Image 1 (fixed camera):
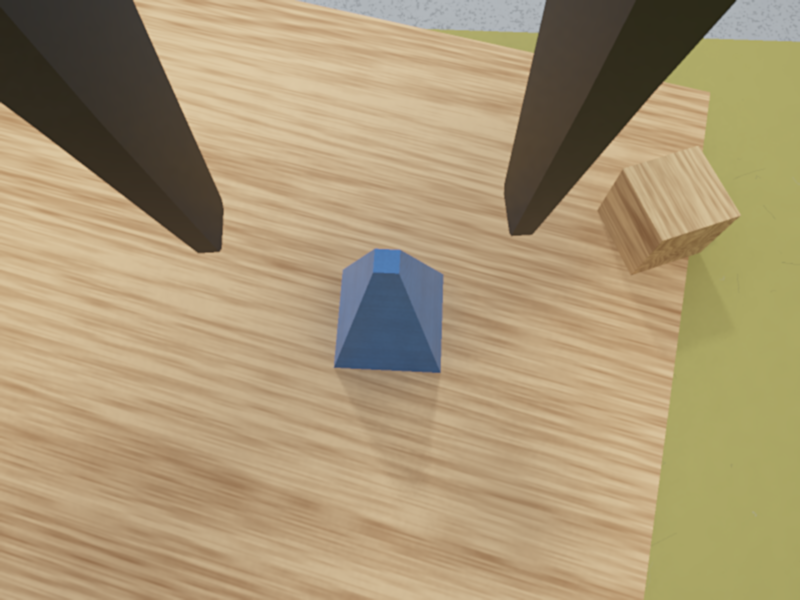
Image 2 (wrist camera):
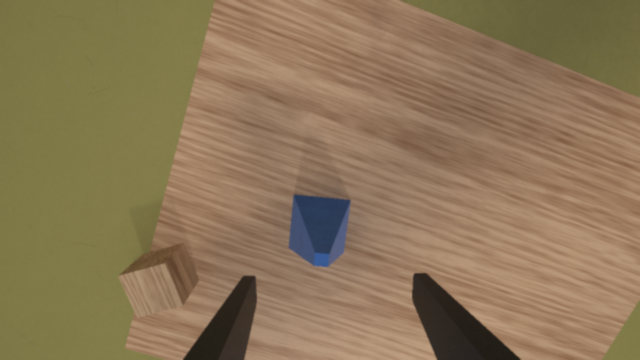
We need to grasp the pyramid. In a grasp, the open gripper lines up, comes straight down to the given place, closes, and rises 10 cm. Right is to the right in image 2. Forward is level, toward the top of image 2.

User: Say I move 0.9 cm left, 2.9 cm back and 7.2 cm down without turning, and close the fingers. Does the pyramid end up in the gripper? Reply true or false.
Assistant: false

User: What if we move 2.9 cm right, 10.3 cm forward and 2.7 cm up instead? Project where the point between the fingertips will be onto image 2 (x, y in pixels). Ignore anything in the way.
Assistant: (438, 35)

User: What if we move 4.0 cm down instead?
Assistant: (330, 249)

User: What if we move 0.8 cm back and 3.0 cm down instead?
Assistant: (330, 269)

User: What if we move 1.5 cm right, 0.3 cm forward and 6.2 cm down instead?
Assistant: (351, 230)

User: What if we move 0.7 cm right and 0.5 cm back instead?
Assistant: (350, 296)

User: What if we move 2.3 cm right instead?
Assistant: (385, 286)
